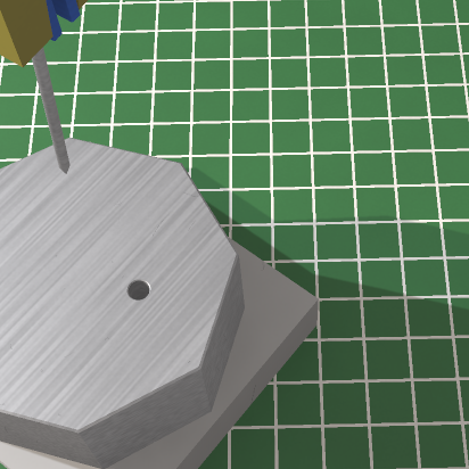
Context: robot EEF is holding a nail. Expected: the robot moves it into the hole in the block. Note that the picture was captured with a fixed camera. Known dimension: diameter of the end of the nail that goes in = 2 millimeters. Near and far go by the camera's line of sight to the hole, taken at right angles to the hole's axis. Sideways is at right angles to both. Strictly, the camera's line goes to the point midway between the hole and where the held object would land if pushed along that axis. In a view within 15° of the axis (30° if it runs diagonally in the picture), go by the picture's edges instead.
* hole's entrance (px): (138, 289)
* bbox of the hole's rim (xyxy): [128, 280, 149, 299]
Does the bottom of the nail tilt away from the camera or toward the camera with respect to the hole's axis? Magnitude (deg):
away, 6 degrees
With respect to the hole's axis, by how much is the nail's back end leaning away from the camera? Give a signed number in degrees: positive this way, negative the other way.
-6
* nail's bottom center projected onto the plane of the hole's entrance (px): (106, 273)
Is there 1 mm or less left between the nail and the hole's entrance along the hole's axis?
no
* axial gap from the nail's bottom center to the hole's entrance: 40.4 mm
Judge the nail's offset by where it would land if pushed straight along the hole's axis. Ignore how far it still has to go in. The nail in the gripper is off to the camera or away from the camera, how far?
Away from the camera, 6.5 mm.
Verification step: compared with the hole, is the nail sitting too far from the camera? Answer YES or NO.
YES
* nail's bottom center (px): (66, 173)
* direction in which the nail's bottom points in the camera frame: [-0.10, 0.37, 0.93]
